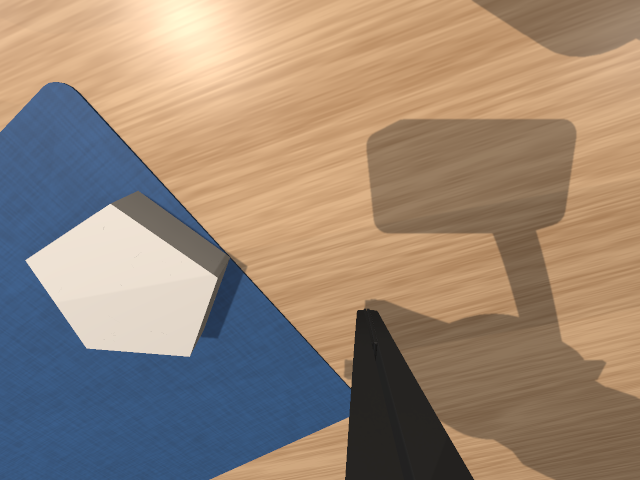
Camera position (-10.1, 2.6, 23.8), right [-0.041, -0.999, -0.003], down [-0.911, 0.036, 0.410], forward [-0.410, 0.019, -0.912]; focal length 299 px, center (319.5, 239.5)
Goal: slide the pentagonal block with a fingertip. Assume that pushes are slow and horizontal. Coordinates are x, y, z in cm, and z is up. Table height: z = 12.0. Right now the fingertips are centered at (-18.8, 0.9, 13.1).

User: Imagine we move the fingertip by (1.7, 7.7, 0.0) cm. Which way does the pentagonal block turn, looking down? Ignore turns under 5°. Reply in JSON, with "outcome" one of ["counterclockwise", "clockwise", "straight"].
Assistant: {"outcome": "straight"}
